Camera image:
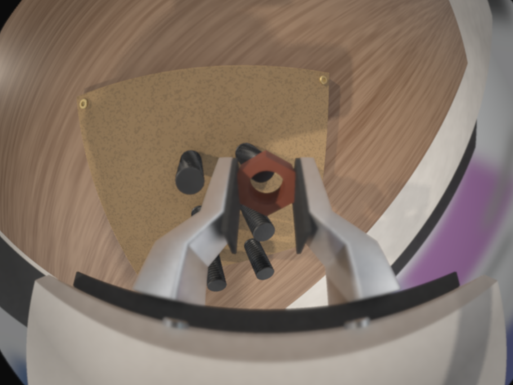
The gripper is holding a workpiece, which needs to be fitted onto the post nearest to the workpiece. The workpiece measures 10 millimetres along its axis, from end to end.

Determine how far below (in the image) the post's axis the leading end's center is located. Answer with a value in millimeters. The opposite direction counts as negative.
1.3
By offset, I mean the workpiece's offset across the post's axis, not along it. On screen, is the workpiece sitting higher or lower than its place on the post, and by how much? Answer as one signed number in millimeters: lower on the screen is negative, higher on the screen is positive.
-1.3 mm
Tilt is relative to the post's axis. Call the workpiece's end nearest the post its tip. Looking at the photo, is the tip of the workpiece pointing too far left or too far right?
It's pointing too far right.
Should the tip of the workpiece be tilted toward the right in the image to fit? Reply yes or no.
no
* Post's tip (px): (262, 170)
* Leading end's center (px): (266, 177)
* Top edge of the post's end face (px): (262, 156)
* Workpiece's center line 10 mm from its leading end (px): (266, 188)
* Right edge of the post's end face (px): (275, 168)
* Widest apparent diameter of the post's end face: 28 px
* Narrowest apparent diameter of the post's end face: 25 px
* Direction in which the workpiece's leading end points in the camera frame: [0.00, -0.42, 0.91]
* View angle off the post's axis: 27 deg
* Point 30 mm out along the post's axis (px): (297, 205)
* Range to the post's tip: 7.9 cm
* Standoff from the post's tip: 5.3 mm
